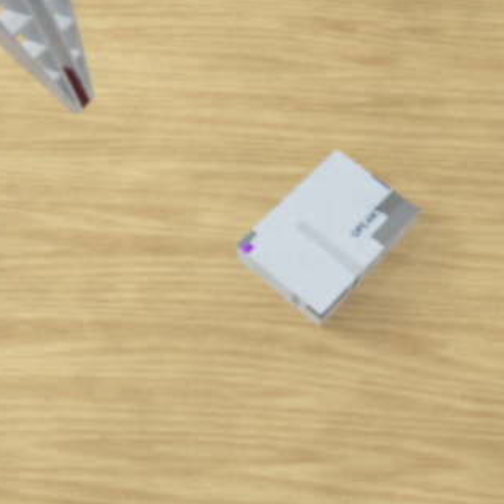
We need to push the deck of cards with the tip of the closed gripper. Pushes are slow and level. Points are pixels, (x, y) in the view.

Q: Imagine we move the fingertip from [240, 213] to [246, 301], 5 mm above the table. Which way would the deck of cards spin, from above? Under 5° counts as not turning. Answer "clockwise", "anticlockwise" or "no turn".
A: anticlockwise
